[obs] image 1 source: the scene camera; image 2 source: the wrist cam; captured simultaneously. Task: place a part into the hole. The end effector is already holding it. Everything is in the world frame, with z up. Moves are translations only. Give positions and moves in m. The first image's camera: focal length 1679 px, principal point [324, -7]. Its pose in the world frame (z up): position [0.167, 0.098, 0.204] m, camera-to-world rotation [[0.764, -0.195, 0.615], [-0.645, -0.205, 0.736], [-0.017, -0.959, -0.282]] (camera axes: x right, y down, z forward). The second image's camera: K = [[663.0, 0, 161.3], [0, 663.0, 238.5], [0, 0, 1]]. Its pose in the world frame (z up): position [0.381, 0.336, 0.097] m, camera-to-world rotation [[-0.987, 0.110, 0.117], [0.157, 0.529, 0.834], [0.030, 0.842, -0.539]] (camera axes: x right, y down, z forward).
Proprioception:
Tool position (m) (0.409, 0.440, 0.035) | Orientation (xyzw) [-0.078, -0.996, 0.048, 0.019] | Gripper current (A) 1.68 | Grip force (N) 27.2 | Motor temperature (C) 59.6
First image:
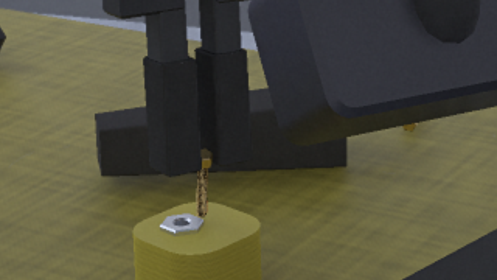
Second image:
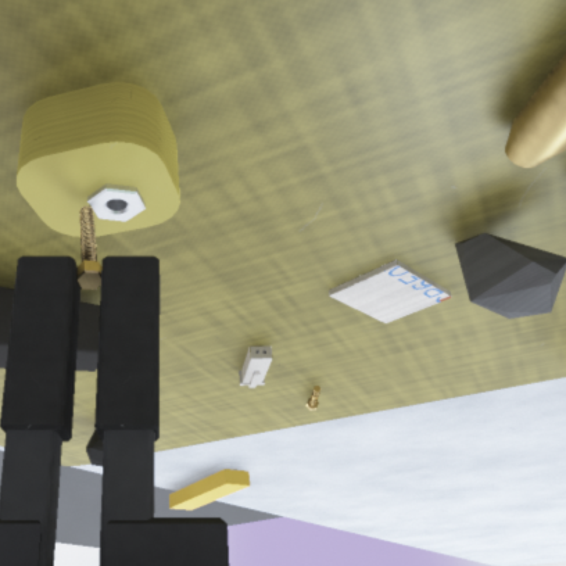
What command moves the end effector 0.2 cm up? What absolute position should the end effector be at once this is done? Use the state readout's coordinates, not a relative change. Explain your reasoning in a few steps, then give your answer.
Now at (0.409, 0.440, 0.035)
Move by (0.000, 0.000, 0.002)
x: 0.409 + 0.000 = 0.409
y: 0.440 + 0.000 = 0.440
z: 0.035 + 0.002 = 0.037
=> (0.409, 0.440, 0.037)
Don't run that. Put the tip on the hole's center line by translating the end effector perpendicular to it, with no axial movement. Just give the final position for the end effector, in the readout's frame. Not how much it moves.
(0.403, 0.441, 0.035)
